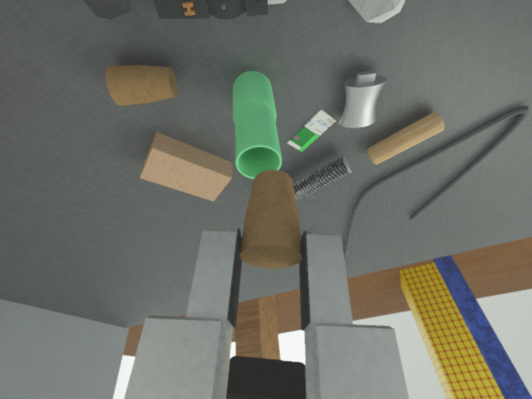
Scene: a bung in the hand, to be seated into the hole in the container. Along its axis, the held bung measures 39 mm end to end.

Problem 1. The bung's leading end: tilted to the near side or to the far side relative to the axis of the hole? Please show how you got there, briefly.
If it were straight, the bung would be seen about 48° from end-on
It's seen about 52° from end-on
Its tail end leans 52 - 48 = 4° to the far side, so its leading end points to the near side
Answer: Near side
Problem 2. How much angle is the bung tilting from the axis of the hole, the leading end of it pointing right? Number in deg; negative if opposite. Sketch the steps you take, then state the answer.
Leading end at (273, 182)
30 mm back along its center line: (271, 237)
If it were straight, that would be at (279, 234)
The difference has a component of 8.8 px left
At about 2.34 px/mm, that's 8.8 / 2.34 = 3.8 mm
Its tail end leans asin(3.8 / 30) = 7° that way, so its leading end points right
Answer: 7
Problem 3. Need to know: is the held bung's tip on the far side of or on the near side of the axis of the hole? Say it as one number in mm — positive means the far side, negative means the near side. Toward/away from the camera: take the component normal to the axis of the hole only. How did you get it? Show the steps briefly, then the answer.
Leading end at (273, 182), hole at (258, 163)
Gap along the axis ≈ 26.0 mm
Pushed straight in, it lands at (268, 147)
Its miss has a component of 14.3 px to the near side
Scale that way ≈ 1.31 px/mm
Offset = 14.3 / 1.31 = 10.9 mm
Answer: -10.9
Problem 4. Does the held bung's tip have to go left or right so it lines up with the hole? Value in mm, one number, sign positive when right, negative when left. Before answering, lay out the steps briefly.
Leading end at (273, 182), hole at (258, 163)
Gap along the axis ≈ 26.0 mm
Pushed straight in, it lands at (268, 147)
Its miss has a component of 11.3 px right
Scale that way ≈ 1.74 px/mm
Offset = 11.3 / 1.74 = 6.5 mm
Answer: -6.5
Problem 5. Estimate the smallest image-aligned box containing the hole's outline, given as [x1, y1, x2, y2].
[238, 147, 279, 177]
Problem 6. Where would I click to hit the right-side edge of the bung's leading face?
(292, 182)
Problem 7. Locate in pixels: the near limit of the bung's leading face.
(272, 169)
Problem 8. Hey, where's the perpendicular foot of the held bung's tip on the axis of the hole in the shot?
(262, 197)
